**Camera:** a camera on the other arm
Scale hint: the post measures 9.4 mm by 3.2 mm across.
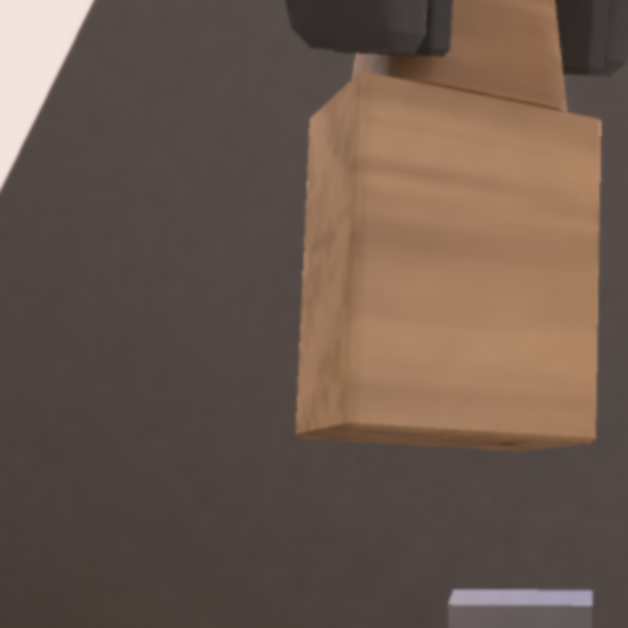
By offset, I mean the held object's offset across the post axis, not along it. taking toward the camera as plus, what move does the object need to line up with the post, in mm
+1 mm
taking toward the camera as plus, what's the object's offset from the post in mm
-1 mm
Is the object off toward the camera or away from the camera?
away from the camera
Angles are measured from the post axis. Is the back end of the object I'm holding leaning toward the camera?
No.
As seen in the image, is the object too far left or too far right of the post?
Too far left
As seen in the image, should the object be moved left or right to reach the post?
Right
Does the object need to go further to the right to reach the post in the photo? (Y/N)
Y
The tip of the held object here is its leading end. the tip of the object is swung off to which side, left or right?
left
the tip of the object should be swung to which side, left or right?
right
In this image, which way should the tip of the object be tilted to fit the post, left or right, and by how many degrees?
Right, 2 degrees
